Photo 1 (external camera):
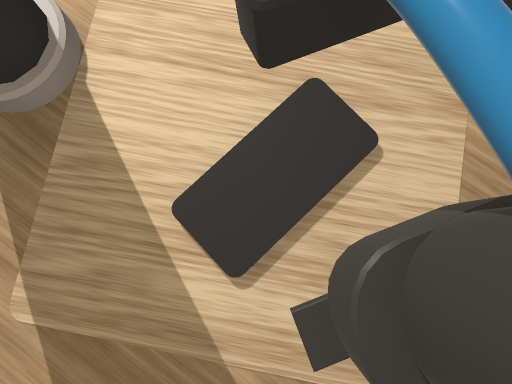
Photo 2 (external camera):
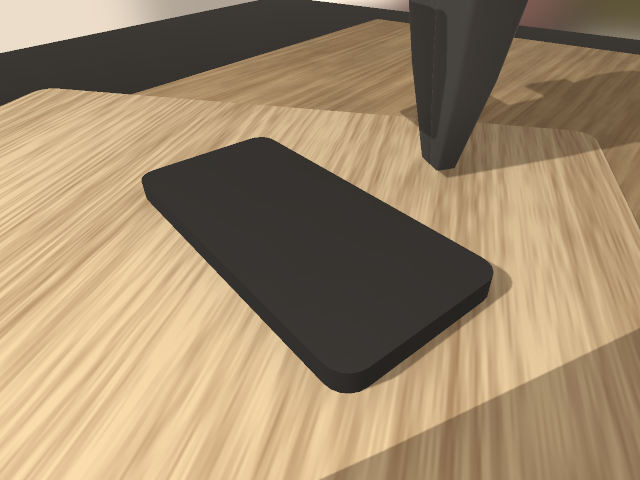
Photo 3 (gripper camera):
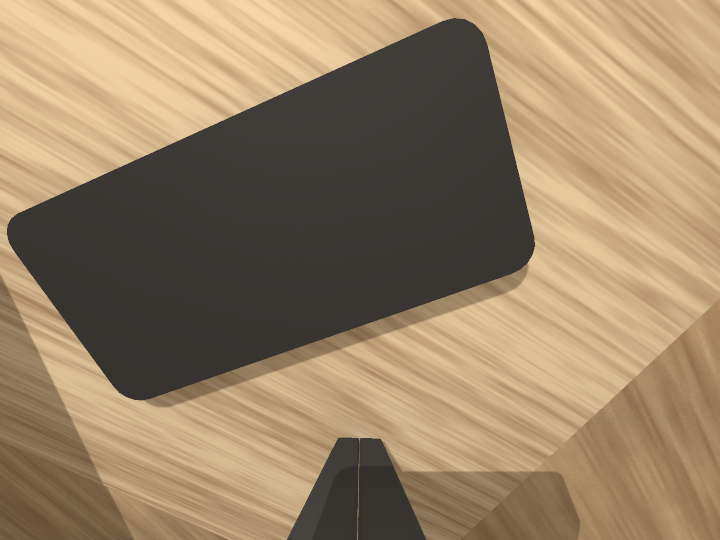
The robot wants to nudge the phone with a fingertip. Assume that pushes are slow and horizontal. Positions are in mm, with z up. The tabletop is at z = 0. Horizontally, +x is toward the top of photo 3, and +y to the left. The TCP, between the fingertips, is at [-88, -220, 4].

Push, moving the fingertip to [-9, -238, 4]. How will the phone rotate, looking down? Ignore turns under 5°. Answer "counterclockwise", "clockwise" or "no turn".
counterclockwise
